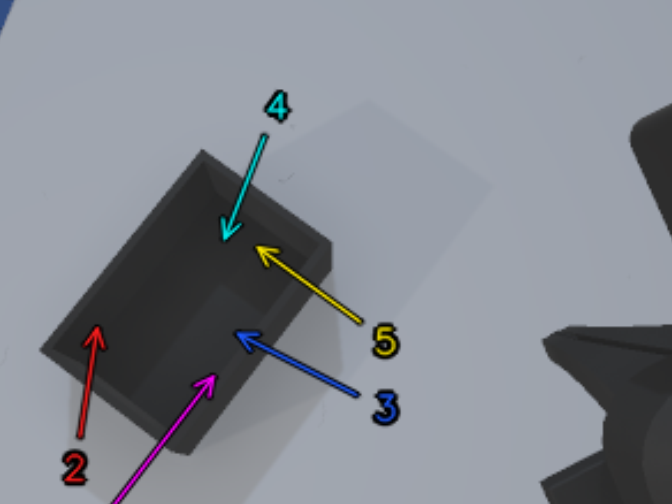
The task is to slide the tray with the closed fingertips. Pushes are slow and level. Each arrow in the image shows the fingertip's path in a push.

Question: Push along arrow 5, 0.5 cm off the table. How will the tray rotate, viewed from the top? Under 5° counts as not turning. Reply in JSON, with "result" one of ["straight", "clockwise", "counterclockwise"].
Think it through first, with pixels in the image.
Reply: The push goes from (360, 321) to (258, 247).
In the image, it goes mostly left.
The center of mass is at (197, 308). Projected to the push's height, it's at (201, 314).
The push's line passes above the center of mass.
Pushing left, above the center of mass, turns it counterclockwise.
Answer: {"result": "counterclockwise"}
